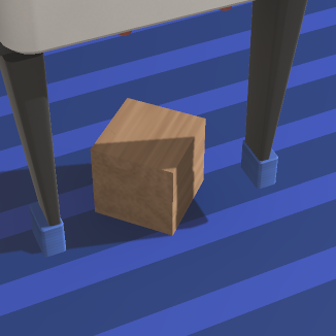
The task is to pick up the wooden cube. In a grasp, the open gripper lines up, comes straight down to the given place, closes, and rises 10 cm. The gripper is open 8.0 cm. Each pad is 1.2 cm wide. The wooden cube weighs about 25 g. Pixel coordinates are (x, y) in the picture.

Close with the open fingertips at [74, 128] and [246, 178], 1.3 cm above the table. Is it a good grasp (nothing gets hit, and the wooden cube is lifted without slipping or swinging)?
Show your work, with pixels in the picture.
Way in: clear.
The fingers overlap it by 2.2 cm from their tips.
Width at the pads: 3.4 cm
Once gripped, the pads press on it head-on.
Weight: about 25 g
Center of mass: [149, 165], 1.5 cm horizontally from the middle of where it's gripped
The pads can hold that.
Answer: Yes
